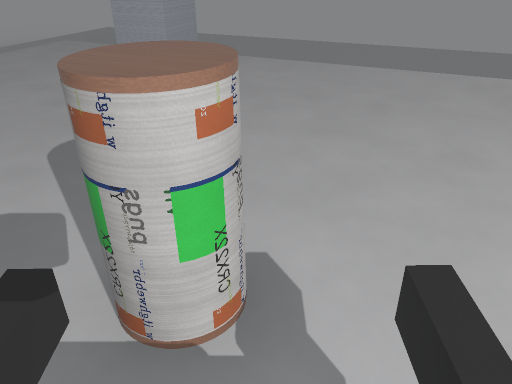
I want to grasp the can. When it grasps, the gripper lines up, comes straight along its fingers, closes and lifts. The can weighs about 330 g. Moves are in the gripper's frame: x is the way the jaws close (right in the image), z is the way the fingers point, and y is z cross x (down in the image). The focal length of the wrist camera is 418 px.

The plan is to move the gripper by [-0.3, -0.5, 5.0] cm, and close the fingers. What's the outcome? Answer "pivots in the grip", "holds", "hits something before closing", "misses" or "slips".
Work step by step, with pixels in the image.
Open fingertips: [100, 199] and [357, 197]
Their height above the table: 6.6 cm
Way in: a finger hits the can at [99, 232].
Answer: hits something before closing

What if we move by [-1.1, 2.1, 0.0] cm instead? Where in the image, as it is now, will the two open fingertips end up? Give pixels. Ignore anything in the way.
[47, 339] and [358, 336]

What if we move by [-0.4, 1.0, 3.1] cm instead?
[89, 257] and [359, 254]

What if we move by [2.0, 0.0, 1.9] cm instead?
[140, 256] and [439, 253]

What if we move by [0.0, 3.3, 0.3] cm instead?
[87, 356] and [382, 353]

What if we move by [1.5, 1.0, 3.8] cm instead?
[142, 248] and [404, 245]
